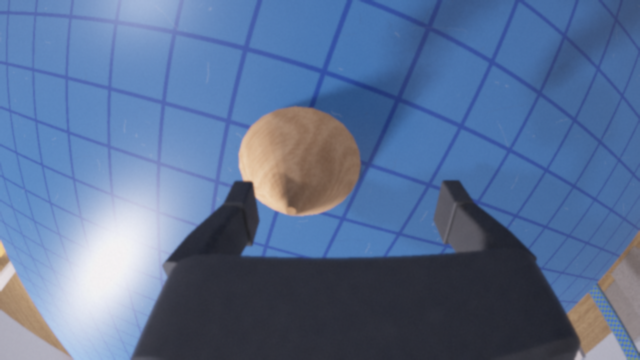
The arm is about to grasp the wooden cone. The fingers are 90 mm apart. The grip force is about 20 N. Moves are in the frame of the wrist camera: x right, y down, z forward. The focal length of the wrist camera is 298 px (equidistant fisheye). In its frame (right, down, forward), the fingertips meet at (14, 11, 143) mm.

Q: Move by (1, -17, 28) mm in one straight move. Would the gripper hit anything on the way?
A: Yes.

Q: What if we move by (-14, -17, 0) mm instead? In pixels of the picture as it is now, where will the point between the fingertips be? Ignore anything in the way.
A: (320, 167)

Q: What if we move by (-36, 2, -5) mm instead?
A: (273, 206)

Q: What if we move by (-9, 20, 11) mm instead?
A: (330, 239)

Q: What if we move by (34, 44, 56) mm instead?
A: (388, 258)
